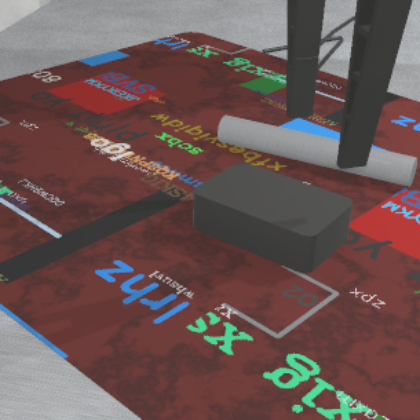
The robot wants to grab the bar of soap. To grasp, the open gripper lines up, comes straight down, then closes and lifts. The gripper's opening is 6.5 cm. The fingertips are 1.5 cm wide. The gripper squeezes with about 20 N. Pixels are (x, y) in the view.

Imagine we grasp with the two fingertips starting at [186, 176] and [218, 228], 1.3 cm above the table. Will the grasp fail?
Yes
